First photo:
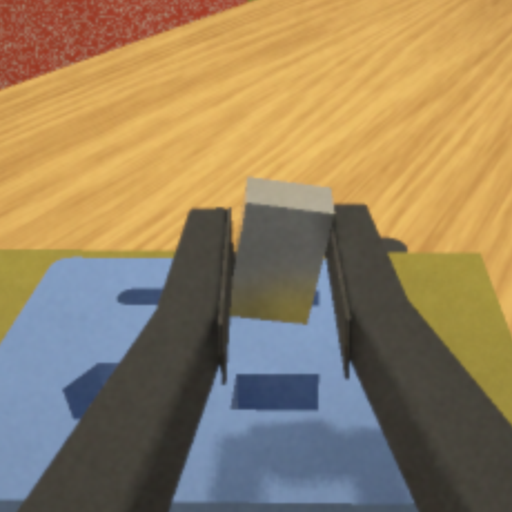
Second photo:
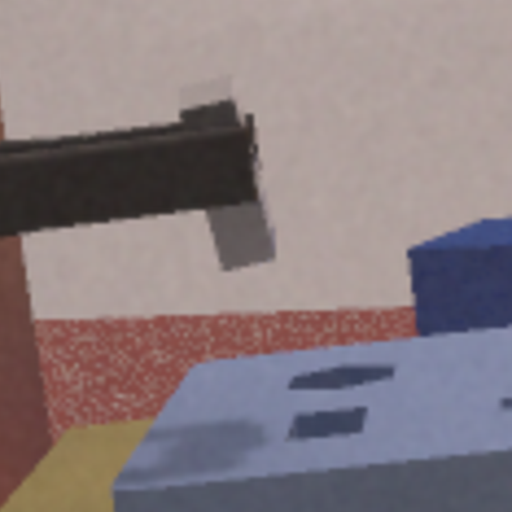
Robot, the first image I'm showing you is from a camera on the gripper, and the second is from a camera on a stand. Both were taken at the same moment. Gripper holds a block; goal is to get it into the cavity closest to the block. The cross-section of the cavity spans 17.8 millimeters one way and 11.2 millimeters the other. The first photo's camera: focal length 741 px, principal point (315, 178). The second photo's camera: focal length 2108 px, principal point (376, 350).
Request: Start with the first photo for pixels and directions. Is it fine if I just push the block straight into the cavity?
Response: Not yet. Tilt the block's upper end 10.3° to the left and 6.8° further from the camera, pivoting on its tip. Twist it 4.6° clockwise, as seen from its upper end. Shift the block 1.3 mm to the right and 8.1 mm further from the camera. Then guide it straight in.

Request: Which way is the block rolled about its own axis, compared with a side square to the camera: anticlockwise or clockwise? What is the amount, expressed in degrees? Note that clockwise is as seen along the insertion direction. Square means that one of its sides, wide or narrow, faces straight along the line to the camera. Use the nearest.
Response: Anticlockwise, 7.8°

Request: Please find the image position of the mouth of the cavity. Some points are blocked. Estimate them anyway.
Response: (276, 391)

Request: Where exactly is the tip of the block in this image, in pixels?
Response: (267, 305)

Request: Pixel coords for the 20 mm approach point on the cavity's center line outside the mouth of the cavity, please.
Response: (274, 311)

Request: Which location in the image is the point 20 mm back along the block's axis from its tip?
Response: (285, 216)

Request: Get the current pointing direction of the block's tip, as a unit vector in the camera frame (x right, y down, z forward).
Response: [-0.19, 0.84, 0.50]

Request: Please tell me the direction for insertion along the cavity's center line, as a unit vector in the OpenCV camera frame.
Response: [0.00, 0.91, 0.42]

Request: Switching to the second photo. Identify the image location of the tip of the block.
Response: (249, 250)

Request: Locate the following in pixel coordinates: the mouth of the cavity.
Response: (327, 423)

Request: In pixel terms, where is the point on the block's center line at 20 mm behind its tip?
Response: (214, 121)

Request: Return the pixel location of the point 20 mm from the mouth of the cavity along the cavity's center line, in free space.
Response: (310, 290)

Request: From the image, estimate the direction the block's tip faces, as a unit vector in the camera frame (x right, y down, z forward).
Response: [0.23, 0.91, 0.35]

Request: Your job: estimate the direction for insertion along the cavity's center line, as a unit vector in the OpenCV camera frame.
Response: [0.12, 0.98, 0.18]

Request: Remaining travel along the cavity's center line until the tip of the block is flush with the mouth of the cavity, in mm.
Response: 26.9 mm

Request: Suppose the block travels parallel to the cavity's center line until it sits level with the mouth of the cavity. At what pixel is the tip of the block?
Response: (273, 428)

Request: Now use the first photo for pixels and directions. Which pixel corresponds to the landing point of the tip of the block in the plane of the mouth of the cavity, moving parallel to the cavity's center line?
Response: (270, 419)
